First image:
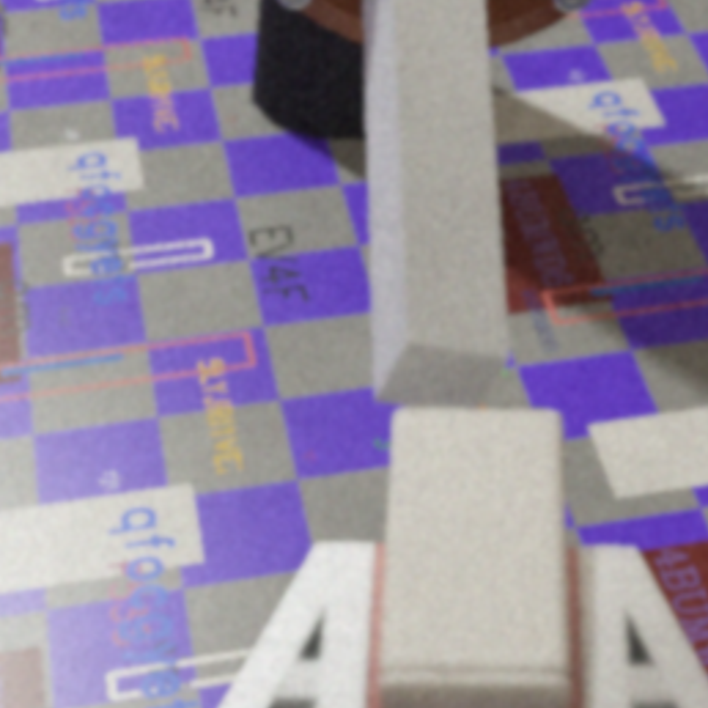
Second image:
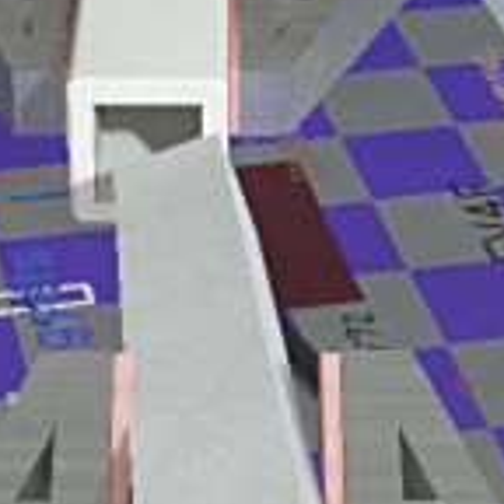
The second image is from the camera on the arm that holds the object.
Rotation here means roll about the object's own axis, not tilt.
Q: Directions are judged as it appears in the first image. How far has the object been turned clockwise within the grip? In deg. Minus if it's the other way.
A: 20

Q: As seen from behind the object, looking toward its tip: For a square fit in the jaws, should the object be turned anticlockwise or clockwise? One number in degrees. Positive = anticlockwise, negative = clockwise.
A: -20
